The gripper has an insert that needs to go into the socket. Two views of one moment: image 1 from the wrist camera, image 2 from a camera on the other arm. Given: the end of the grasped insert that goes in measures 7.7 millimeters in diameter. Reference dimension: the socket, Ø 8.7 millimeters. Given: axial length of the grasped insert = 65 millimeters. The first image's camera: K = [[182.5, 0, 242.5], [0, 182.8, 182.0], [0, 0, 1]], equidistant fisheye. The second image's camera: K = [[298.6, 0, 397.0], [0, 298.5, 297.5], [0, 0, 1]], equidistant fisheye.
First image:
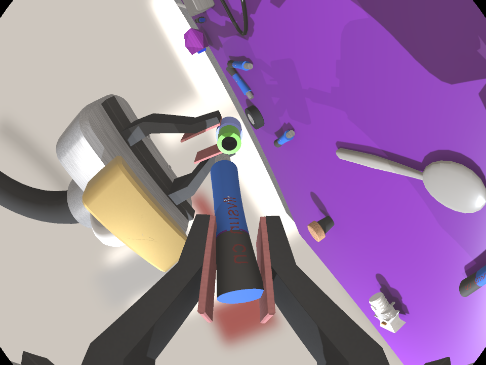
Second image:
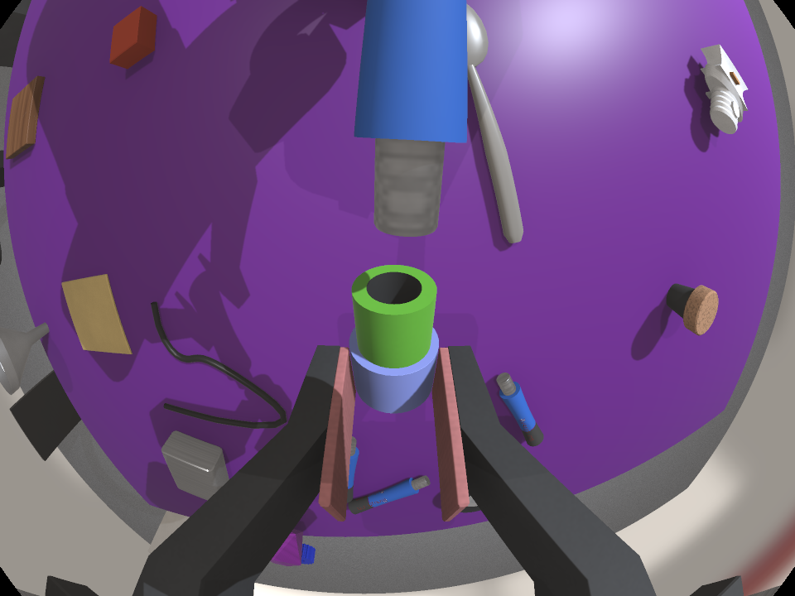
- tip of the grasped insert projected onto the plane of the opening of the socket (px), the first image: (223, 148)
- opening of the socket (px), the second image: (394, 286)
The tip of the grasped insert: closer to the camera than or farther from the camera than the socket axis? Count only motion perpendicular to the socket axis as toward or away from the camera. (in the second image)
closer
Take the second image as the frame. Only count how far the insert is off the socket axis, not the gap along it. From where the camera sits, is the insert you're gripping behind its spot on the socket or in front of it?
In front
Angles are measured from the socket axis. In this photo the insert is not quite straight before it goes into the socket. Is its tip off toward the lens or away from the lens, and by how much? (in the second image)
Toward the lens, 4.4°
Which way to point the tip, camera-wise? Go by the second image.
Away from the camera.
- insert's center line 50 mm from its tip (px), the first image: (234, 248)
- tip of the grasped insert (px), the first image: (222, 159)
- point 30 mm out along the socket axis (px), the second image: (395, 77)
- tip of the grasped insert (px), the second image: (405, 225)
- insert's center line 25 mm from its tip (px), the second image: (416, 18)
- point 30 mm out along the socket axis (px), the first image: (229, 175)
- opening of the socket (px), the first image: (229, 143)
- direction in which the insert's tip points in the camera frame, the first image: [-0.15, -0.61, 0.78]
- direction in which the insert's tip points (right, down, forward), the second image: [-0.04, 0.84, 0.55]
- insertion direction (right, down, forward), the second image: [-0.01, 0.79, 0.61]
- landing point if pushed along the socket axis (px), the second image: (403, 304)
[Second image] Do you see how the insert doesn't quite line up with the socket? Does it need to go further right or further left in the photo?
It needs to go further left.
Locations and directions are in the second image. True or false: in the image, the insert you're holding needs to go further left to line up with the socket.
True
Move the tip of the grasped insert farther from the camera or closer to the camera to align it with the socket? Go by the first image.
closer
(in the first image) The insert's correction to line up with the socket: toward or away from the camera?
Toward
